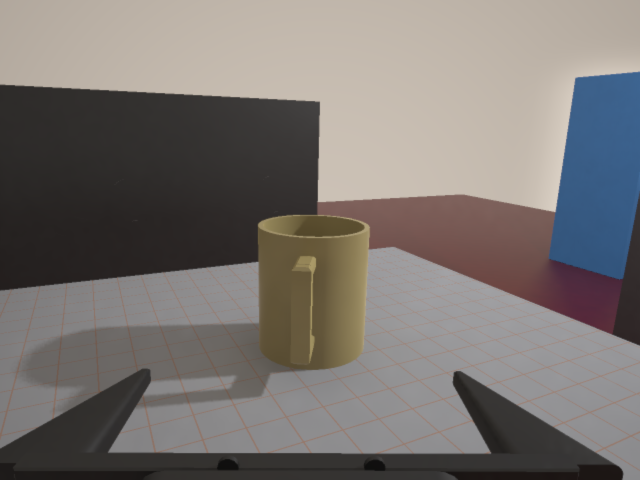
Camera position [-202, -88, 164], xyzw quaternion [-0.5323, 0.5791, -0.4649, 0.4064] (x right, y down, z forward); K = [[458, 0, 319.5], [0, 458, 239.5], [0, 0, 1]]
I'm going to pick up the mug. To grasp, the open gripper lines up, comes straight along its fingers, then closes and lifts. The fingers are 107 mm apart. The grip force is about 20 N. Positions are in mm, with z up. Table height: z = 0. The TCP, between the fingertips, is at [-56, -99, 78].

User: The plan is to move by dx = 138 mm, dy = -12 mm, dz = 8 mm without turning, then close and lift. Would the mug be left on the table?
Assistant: Yes.
